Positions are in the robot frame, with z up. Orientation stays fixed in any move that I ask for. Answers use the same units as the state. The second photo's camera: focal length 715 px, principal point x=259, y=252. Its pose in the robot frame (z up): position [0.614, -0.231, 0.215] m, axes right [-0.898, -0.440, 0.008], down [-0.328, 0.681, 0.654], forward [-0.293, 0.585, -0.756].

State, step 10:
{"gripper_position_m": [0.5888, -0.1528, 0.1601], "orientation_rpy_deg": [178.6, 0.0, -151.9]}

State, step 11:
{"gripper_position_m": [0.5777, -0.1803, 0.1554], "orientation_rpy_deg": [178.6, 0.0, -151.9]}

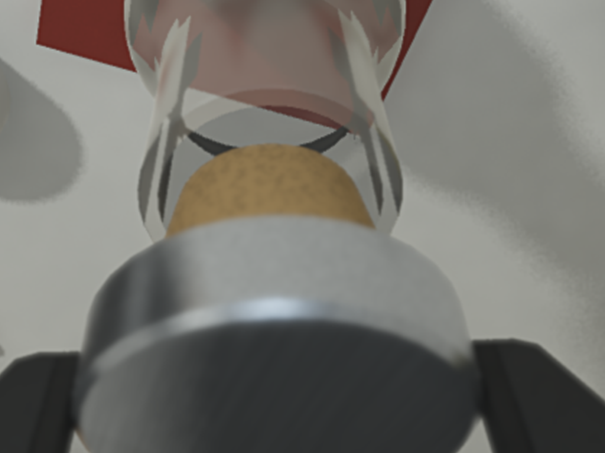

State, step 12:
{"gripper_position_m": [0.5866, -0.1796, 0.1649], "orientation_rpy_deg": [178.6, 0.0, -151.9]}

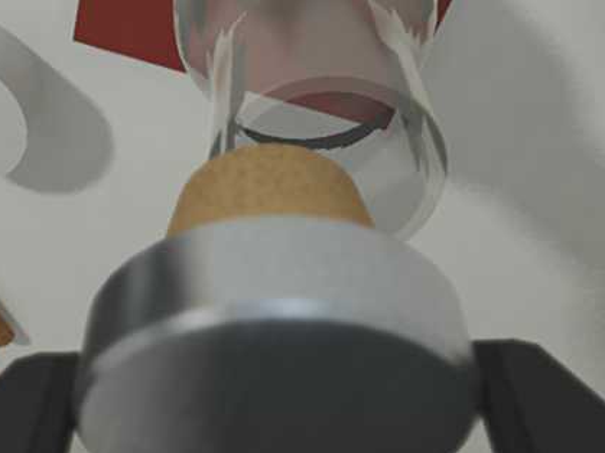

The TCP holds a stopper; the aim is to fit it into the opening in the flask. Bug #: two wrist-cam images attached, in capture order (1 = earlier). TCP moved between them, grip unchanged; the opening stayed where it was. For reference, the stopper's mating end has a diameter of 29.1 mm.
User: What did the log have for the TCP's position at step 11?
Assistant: [0.5777, -0.1803, 0.1554]
